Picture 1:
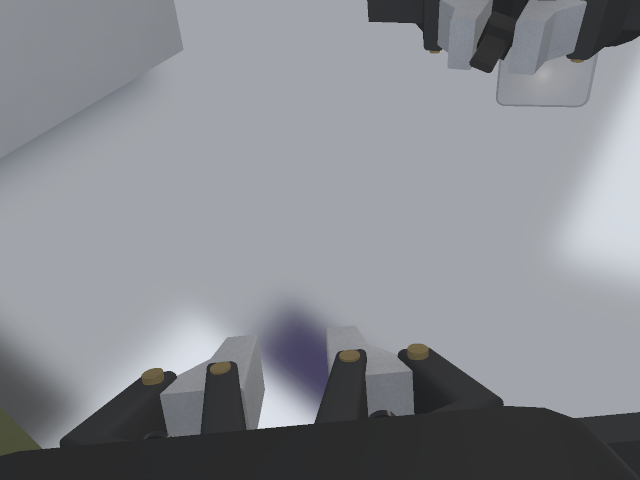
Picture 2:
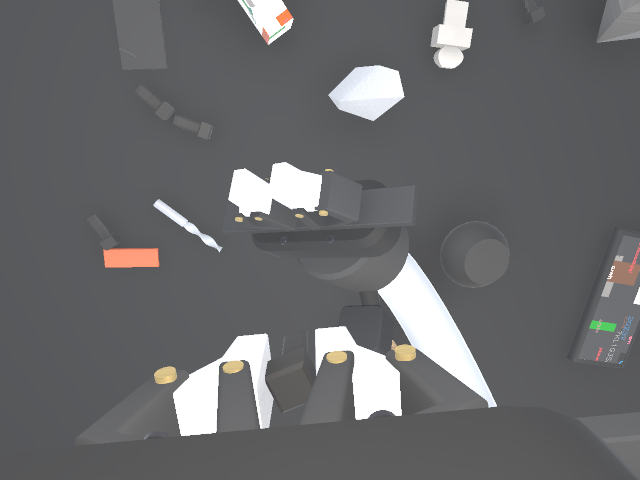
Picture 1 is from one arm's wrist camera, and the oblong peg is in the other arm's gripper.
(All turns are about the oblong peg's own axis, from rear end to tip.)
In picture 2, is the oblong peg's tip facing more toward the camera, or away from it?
Away

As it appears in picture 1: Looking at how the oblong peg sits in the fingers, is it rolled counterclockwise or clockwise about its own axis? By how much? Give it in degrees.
Clockwise, 18 degrees
